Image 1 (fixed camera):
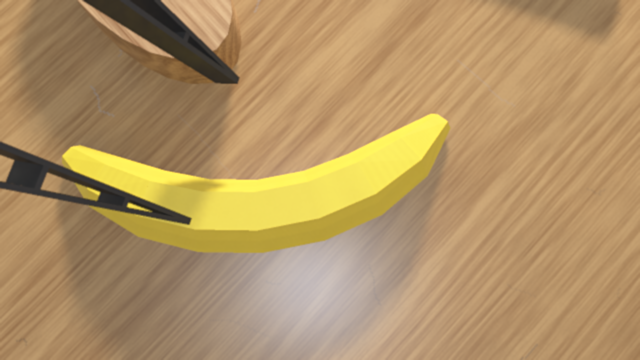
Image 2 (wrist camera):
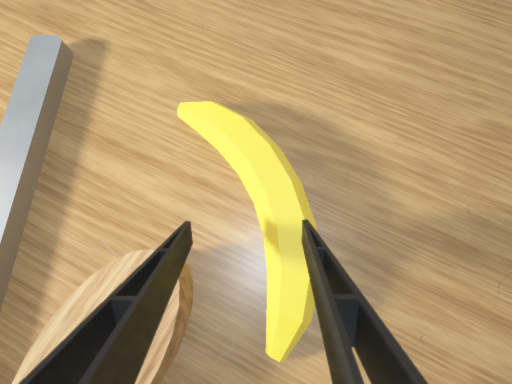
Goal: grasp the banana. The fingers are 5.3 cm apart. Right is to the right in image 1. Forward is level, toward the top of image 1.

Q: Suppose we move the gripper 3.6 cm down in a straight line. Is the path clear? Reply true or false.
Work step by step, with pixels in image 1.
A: Path of the gripper's tip: (204, 148) to (220, 169)
Height above the table: 3.2 cm to -0.3 cm
After 0.4 cm, a finger hits the banana at (173, 215).
Answer: false
